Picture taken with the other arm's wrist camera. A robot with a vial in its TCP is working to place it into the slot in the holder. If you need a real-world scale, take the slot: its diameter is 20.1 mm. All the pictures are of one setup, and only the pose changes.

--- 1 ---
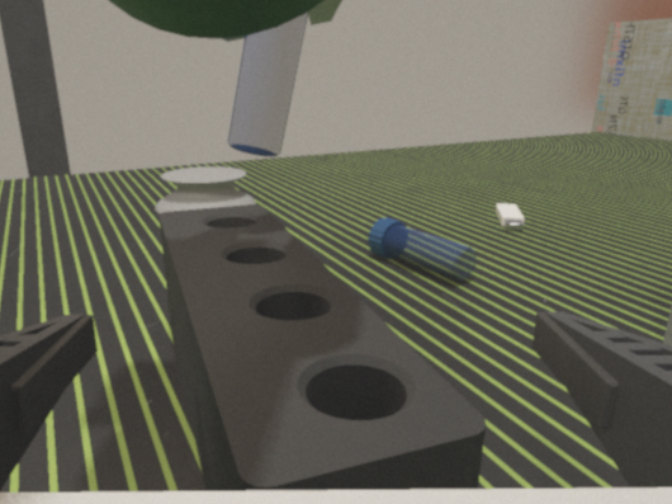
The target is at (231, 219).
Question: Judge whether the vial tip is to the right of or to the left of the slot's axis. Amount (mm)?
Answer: right, 10 mm
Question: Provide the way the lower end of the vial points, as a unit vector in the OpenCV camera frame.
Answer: [-0.22, 0.92, 0.33]

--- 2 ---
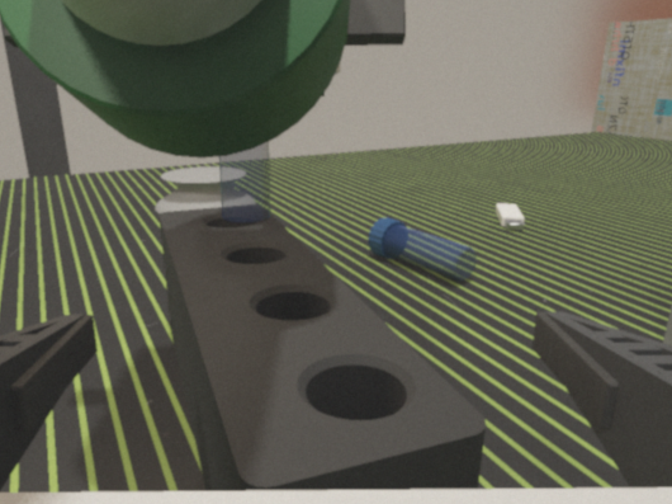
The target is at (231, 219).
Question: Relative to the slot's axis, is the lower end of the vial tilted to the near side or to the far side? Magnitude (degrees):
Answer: far side, 1°
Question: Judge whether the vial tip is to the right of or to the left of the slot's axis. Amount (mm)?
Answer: right, 6 mm
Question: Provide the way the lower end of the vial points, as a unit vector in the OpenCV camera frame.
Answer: [-0.01, 0.94, 0.35]

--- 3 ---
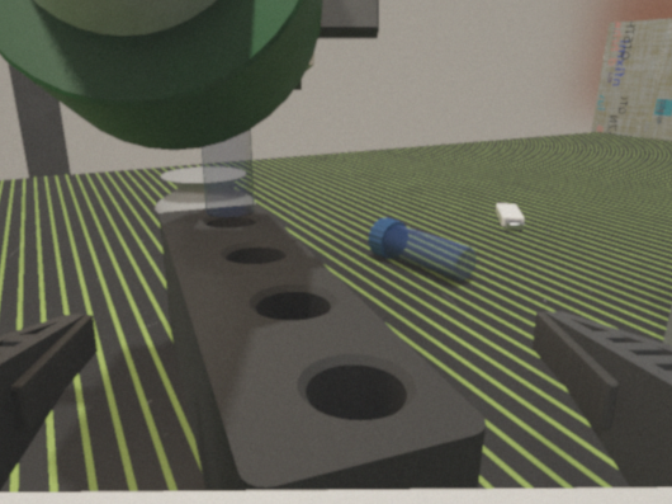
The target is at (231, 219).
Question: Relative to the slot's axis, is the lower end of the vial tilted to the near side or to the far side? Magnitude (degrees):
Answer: 0°
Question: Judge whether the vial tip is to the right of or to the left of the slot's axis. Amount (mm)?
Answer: 0 mm
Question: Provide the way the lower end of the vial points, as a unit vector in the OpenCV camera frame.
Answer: [0.00, 0.94, 0.34]

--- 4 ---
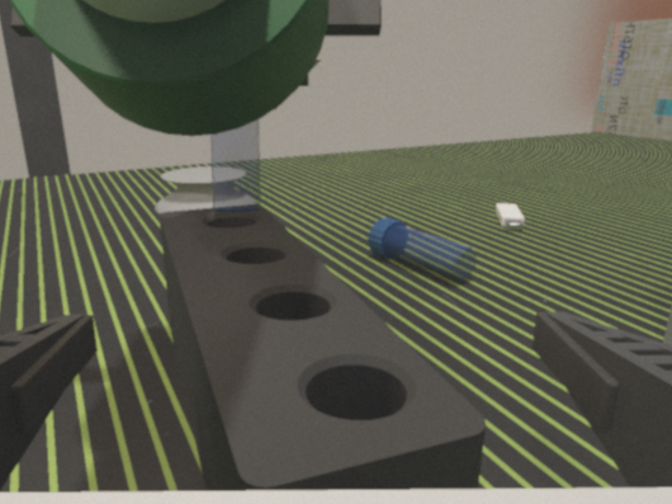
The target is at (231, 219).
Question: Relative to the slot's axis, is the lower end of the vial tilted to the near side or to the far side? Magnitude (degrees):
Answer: near side, 10°
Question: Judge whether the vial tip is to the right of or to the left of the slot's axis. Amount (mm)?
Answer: right, 3 mm
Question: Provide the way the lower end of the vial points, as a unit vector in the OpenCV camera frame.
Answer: [0.00, 0.99, 0.17]

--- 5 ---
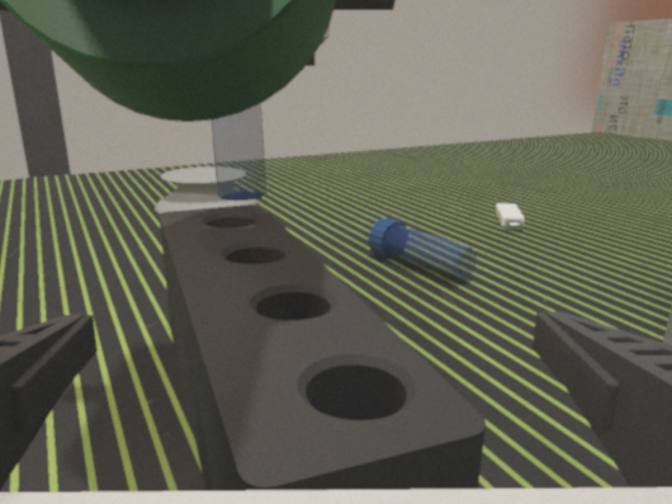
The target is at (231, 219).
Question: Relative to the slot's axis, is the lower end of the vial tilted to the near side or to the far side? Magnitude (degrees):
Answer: near side, 2°
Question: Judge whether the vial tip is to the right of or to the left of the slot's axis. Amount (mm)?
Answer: right, 5 mm
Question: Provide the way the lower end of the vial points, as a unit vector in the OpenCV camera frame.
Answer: [0.03, 0.95, 0.32]

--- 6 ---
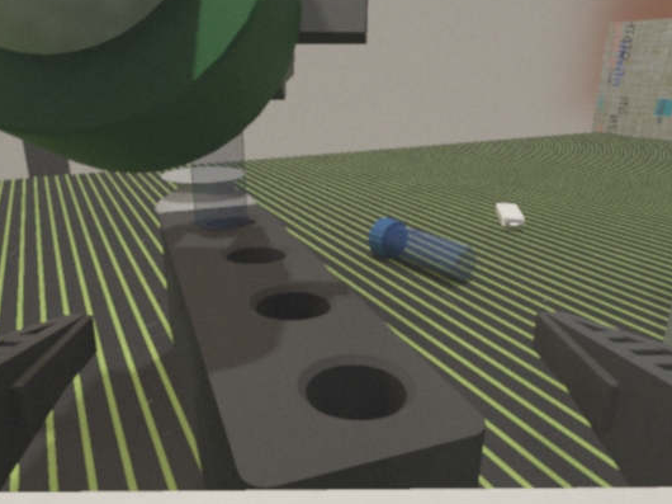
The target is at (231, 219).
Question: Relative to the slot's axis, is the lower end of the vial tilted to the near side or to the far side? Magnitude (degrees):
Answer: far side, 2°
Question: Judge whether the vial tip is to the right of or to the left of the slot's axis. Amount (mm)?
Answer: left, 4 mm
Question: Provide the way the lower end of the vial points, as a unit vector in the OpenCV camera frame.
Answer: [0.00, 0.93, 0.37]

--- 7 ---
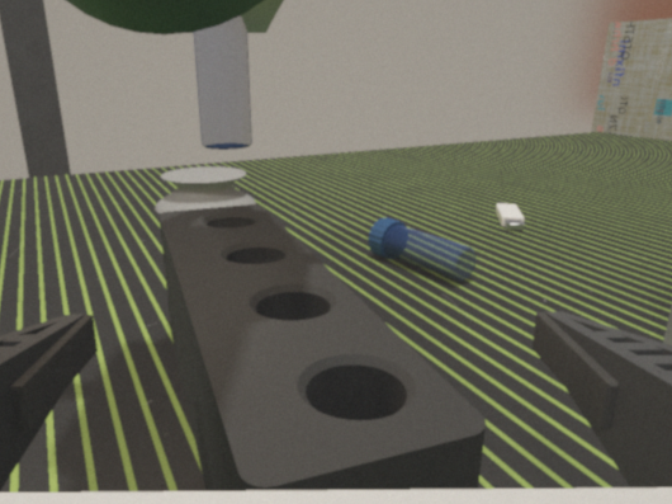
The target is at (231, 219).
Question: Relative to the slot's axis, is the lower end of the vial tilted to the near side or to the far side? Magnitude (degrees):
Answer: 0°
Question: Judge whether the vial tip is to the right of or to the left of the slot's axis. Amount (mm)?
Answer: 0 mm
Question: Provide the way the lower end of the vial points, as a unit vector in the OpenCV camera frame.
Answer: [0.00, 0.94, 0.34]

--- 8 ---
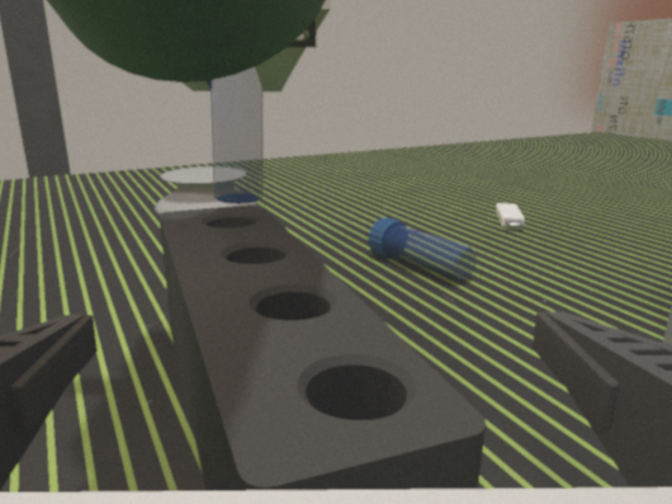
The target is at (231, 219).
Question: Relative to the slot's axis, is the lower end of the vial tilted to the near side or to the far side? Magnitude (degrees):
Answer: far side, 1°
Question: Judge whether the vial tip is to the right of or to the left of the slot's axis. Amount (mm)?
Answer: right, 3 mm
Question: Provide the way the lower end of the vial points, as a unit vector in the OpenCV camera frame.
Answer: [-0.04, 0.94, 0.34]
